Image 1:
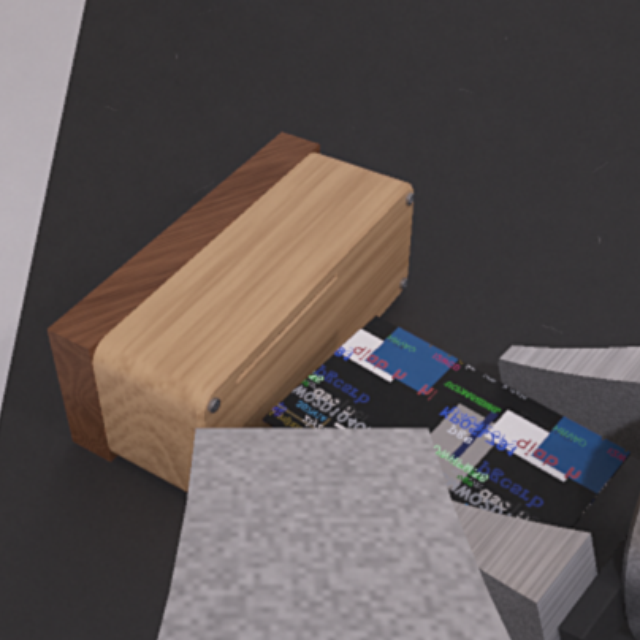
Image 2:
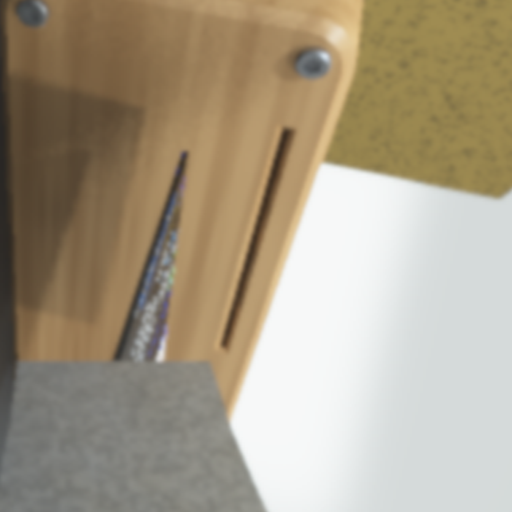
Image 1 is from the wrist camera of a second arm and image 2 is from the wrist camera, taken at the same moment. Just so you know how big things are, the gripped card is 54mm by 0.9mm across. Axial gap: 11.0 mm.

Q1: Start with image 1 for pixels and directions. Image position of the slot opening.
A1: x=289, y=325

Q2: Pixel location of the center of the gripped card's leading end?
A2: x=321, y=365

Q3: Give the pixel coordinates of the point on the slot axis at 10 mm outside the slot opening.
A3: x=318, y=337

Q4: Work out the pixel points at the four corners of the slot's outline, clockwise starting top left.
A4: x=334, y=276, x=334, y=279, x=240, y=379, x=239, y=376

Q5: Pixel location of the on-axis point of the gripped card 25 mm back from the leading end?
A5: x=388, y=405

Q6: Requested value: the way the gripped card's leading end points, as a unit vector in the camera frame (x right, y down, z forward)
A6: [-0.73, -0.43, 0.53]

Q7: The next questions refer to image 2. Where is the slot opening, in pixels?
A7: x=249, y=257

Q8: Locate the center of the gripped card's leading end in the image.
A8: x=168, y=292

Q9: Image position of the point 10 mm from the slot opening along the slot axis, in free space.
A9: x=240, y=303

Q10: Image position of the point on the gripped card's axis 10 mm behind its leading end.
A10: x=155, y=335

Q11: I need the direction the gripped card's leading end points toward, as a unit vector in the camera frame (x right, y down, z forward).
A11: [0.29, -0.64, 0.71]

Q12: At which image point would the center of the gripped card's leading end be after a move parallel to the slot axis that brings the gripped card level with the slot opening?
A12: x=181, y=242

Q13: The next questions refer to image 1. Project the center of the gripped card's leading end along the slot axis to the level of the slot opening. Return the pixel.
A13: x=290, y=352

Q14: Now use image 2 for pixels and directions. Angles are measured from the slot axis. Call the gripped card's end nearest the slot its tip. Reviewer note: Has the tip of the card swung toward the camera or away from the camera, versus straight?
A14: The tip has swung 8° away from the camera.

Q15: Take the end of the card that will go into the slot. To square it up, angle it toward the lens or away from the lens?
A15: Toward the lens

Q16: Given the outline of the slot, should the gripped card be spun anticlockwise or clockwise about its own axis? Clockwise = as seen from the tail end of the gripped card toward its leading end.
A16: clockwise

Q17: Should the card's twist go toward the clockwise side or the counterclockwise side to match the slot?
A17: clockwise

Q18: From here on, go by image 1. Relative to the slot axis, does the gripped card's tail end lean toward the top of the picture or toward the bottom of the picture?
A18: down

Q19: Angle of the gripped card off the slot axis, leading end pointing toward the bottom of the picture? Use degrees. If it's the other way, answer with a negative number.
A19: -6
